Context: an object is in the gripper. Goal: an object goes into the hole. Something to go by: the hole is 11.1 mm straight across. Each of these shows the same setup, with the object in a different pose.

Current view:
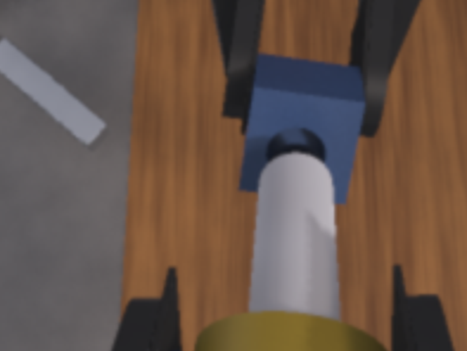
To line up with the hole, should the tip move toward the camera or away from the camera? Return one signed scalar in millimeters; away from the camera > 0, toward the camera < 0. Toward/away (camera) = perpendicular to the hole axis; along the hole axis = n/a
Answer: 0.0
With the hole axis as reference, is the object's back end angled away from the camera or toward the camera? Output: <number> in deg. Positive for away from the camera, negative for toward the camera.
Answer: 0
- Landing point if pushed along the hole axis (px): (296, 154)
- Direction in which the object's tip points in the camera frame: [0.00, -0.33, 0.94]

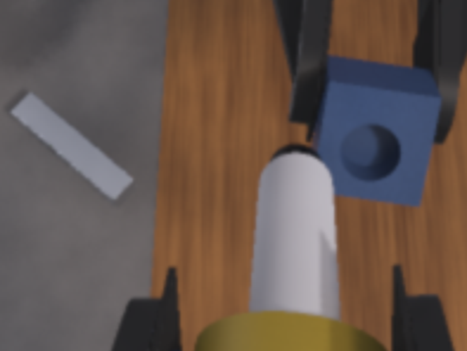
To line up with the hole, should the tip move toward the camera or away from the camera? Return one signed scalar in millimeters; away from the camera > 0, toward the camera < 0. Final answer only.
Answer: -0.9
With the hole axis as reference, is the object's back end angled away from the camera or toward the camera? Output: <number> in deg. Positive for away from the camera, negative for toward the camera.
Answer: 5
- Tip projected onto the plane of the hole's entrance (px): (296, 163)
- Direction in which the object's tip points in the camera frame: [0.00, -0.33, 0.94]

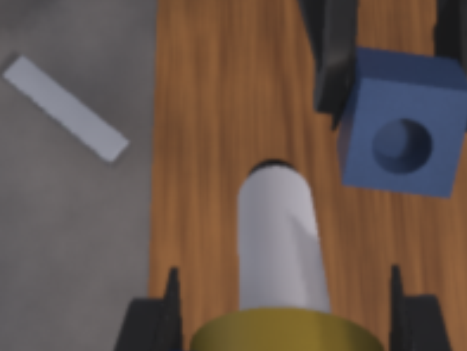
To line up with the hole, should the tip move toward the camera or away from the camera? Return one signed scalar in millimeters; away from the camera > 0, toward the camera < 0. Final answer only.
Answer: -2.8
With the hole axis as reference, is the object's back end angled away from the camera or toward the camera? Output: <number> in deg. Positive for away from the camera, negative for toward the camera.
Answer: -2
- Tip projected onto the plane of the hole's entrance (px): (273, 179)
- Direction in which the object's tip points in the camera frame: [-0.07, -0.26, 0.96]

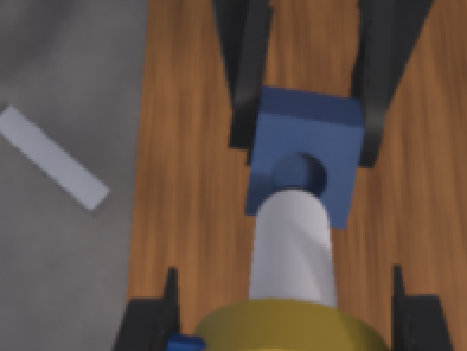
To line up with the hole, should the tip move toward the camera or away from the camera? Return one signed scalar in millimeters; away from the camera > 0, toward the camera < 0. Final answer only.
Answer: -1.3
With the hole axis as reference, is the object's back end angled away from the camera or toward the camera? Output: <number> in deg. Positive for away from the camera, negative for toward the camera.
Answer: -6
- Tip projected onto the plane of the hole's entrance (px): (292, 185)
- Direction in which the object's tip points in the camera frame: [-0.01, -0.13, 0.99]

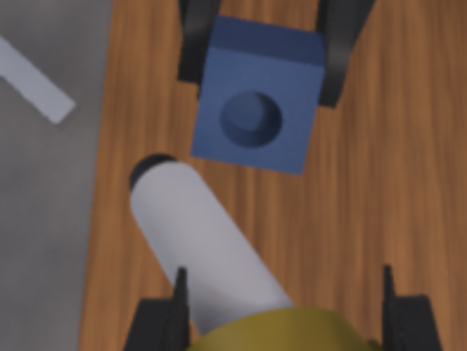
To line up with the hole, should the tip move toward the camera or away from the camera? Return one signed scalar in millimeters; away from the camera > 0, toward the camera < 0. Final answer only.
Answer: -12.8
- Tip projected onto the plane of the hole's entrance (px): (157, 167)
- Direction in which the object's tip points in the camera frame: [-0.44, -0.30, 0.85]

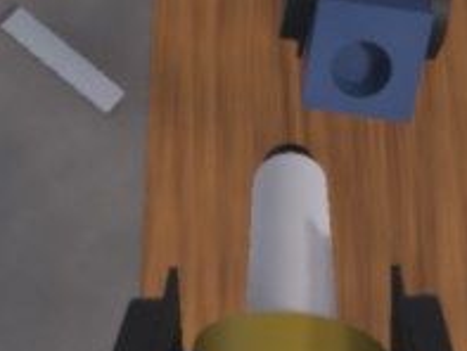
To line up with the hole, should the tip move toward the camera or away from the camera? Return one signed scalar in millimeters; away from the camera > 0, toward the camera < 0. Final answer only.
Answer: -15.8
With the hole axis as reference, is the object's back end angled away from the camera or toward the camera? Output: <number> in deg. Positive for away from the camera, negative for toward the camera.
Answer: 0
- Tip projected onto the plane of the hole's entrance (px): (289, 153)
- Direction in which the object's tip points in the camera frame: [-0.02, -0.33, 0.94]

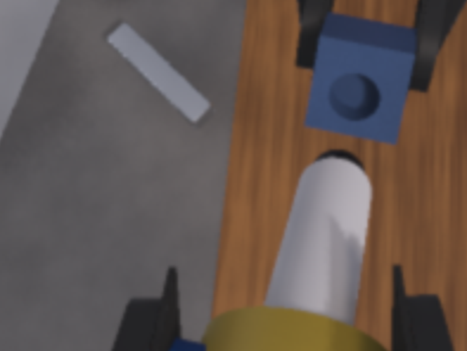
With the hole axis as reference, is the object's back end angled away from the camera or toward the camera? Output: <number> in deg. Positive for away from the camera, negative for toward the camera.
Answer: 0
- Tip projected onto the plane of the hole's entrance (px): (354, 97)
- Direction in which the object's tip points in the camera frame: [0.14, -0.30, 0.94]
